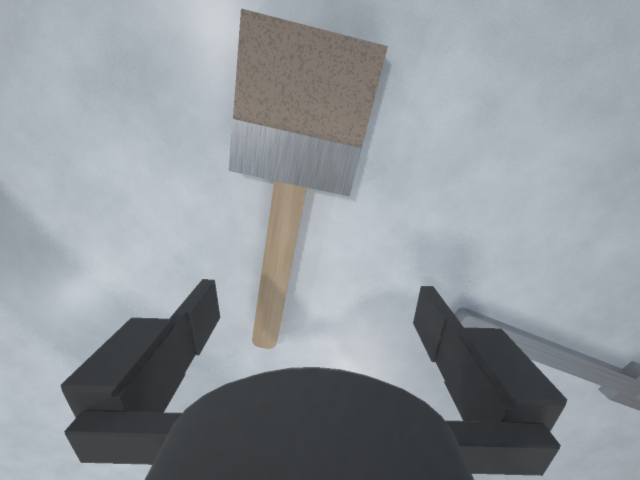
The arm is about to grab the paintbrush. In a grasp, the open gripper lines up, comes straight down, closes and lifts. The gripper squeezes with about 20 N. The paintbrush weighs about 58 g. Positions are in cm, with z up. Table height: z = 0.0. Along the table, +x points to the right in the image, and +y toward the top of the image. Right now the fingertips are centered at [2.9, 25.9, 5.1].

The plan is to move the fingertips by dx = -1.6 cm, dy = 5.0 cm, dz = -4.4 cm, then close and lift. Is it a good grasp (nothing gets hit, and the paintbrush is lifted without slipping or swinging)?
Yes.

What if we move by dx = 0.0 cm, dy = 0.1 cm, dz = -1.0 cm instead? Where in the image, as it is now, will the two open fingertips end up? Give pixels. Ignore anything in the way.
[225, 285] and [409, 291]

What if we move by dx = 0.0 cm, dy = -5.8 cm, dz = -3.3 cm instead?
[249, 340] and [387, 344]

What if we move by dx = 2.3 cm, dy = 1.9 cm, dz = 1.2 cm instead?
[255, 278] and [488, 285]
